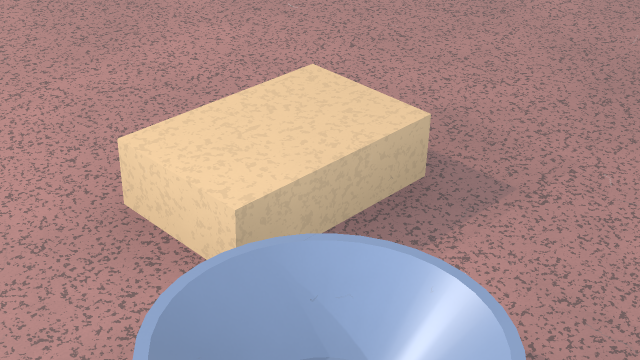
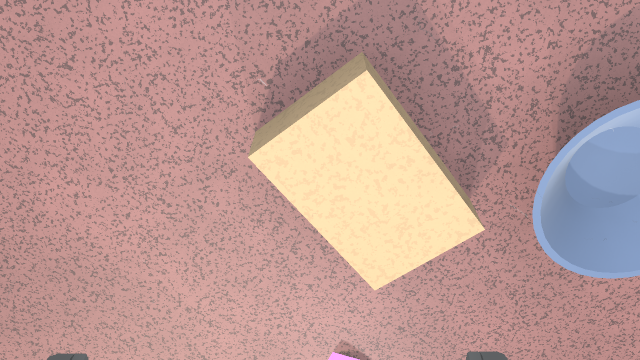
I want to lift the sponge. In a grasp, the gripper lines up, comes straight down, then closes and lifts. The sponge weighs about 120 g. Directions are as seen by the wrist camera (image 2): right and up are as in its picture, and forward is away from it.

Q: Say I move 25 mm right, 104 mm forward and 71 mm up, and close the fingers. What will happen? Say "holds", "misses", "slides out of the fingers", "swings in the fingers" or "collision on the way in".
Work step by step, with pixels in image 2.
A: Open fingertips: (271, 93) and (447, 91)
Their height above the table: 16 mm
Way in: clear.
The fingers overlap it by 10 mm from their tips.
They meet a corner or a slope.
That's too steep for friction to hold.
Answer: slides out of the fingers
